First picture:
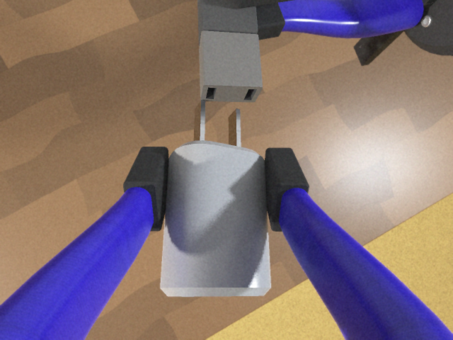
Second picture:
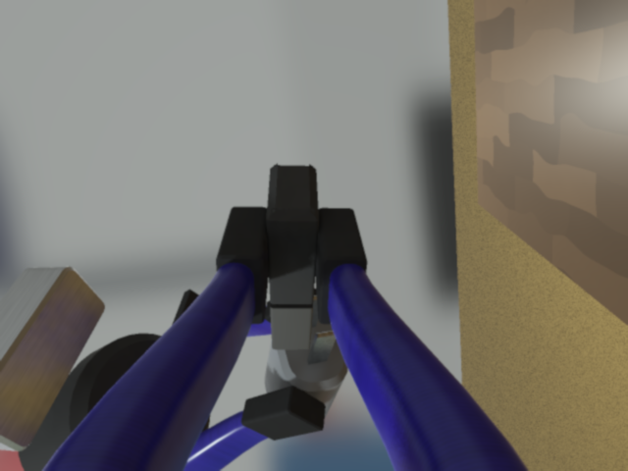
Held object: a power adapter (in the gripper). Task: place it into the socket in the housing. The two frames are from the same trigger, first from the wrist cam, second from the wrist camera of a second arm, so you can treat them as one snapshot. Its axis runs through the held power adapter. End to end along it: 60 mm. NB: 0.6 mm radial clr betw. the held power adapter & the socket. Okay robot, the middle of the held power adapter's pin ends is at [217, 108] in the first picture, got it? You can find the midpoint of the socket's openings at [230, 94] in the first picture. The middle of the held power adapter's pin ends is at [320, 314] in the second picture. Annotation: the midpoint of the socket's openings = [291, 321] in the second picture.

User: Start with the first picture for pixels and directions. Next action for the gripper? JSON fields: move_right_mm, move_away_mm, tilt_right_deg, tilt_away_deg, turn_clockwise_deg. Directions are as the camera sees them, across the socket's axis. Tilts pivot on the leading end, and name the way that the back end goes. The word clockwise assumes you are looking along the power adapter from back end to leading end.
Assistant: {"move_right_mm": 4.6, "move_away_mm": -8.0, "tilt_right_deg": 2, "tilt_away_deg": 7, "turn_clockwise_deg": -15}
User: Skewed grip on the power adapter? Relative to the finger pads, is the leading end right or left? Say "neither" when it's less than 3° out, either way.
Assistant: neither
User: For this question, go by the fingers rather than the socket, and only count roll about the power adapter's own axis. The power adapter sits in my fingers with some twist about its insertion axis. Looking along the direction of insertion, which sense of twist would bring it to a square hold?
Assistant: Counterclockwise
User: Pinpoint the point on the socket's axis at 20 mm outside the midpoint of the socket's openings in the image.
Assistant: [234, 154]
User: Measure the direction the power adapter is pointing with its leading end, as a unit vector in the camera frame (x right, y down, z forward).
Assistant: [0.00, -0.93, 0.36]
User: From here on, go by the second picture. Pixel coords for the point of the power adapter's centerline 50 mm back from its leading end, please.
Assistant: [298, 384]
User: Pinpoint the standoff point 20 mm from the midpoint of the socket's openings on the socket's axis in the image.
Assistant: [291, 357]
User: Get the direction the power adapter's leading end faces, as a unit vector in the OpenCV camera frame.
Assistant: [0.16, -0.67, -0.73]
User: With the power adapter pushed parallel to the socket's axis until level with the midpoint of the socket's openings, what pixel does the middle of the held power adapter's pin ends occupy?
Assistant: [320, 312]
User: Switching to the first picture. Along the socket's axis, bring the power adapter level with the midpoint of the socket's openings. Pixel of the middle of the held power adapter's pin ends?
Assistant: [217, 105]
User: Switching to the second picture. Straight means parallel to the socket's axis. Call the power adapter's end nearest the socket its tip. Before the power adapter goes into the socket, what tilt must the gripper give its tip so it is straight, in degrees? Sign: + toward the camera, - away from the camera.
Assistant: -3.3°
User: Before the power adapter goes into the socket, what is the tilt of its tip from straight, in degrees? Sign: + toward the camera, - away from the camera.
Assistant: +3.3°
